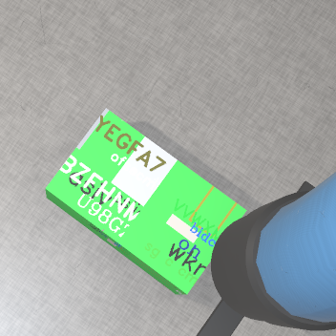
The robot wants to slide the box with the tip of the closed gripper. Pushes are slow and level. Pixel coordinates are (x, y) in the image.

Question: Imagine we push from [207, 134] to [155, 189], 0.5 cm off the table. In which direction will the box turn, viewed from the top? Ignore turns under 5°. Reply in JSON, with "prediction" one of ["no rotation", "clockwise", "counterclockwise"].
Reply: {"prediction": "no rotation"}
